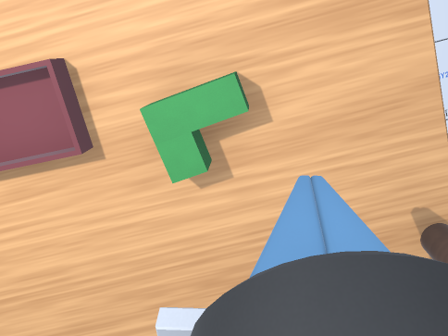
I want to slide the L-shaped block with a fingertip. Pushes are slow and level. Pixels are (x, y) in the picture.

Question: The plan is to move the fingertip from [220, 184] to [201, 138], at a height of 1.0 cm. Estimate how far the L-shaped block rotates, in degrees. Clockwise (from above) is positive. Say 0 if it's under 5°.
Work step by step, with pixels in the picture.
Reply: In the picture, it goes mostly up.
The center of mass is at [193, 121].
The push's line passes through the center of mass.
Pushing up, through the center of mass, slides it with almost no turn.
Answer: 0
